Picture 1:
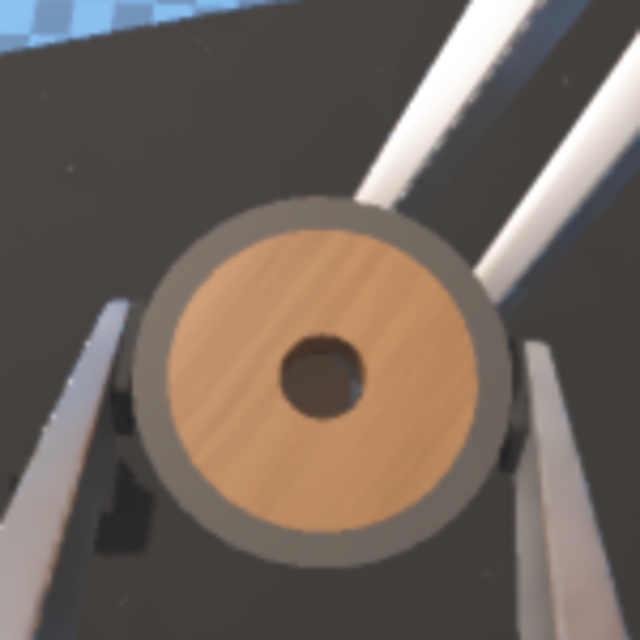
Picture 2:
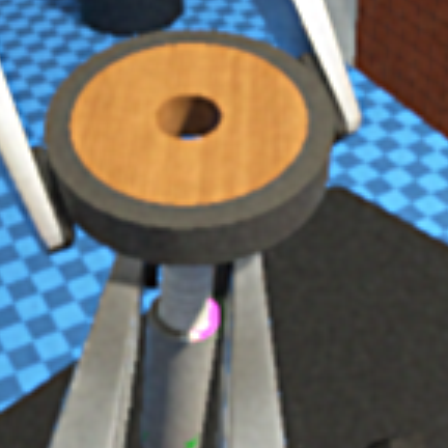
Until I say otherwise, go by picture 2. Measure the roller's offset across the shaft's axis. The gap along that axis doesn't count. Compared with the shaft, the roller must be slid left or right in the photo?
Right
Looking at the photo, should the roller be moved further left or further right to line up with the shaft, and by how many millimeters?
Further right, 1.7 mm
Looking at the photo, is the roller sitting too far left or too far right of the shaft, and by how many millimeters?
Too far left, 1.7 mm
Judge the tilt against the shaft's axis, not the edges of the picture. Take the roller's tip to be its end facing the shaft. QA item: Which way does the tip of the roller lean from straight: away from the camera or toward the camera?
The tip leans 6° away from the camera.
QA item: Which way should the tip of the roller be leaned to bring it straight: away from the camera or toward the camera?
The tip should be leaned 6° toward the camera.
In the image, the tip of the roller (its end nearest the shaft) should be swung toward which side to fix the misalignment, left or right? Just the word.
left
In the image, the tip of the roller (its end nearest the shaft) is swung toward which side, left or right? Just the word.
right
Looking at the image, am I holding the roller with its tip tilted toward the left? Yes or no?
No
